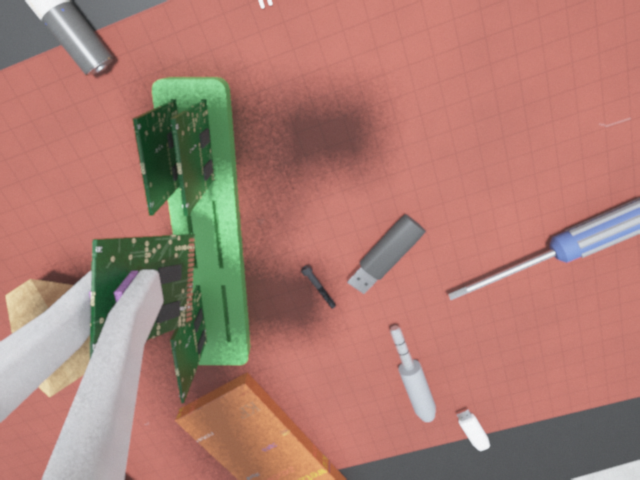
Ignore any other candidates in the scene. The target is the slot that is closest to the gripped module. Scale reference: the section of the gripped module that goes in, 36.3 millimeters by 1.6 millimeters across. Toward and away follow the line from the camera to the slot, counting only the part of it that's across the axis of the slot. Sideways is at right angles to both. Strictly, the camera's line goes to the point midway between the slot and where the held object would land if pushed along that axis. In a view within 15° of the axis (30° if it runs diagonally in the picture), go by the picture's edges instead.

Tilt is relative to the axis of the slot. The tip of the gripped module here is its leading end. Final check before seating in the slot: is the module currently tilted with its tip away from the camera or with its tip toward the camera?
It is tilted with its tip 11° away from the camera.
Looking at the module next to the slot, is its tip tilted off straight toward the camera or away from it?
Its tip is tilted off away from the camera.
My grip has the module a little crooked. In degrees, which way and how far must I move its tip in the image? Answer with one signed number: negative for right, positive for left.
26°
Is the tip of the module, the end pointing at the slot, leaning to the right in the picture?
Yes
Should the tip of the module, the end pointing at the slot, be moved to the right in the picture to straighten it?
No
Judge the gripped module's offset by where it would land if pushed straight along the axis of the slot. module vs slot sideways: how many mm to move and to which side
2 mm, right
